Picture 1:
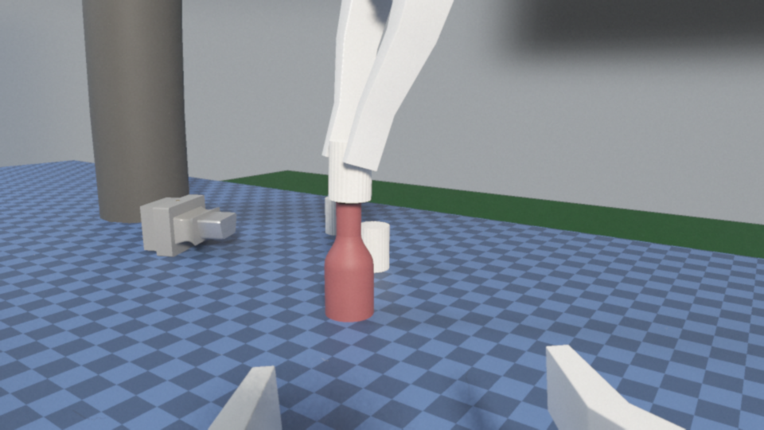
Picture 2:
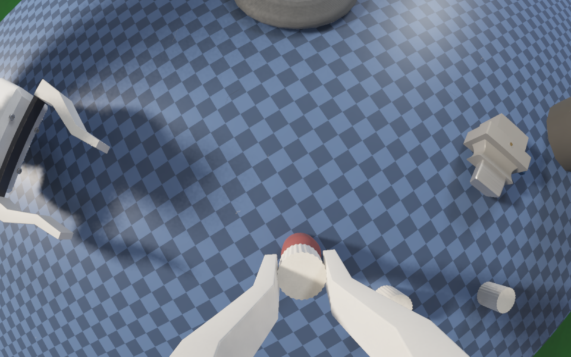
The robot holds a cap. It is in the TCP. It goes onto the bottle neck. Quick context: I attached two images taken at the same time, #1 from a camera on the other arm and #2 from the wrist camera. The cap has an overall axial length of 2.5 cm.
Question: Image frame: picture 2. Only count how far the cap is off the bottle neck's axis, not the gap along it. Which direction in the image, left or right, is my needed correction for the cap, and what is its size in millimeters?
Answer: Right, 2 mm
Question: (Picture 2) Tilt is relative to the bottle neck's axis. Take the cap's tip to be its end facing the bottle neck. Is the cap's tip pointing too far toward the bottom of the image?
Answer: No
